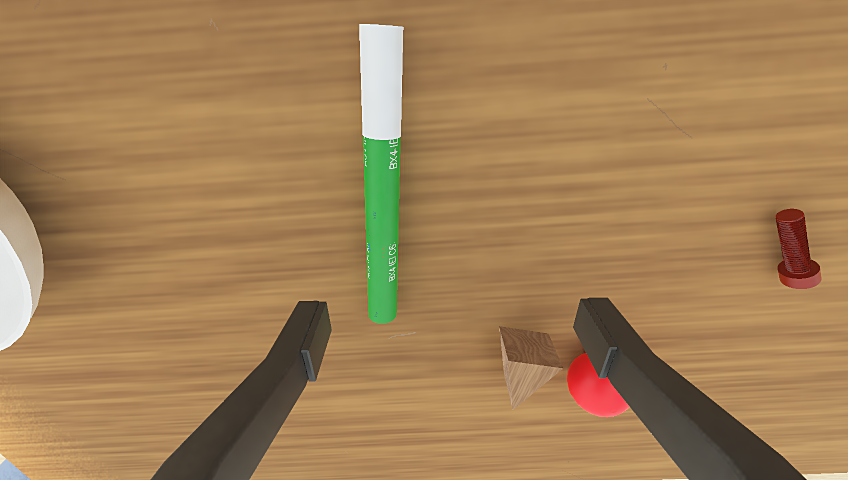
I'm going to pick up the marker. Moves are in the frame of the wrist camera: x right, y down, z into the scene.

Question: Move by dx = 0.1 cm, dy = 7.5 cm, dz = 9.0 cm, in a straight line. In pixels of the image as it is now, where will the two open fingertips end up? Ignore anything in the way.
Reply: (369, 402) and (516, 401)

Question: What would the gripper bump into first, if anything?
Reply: The triangular block
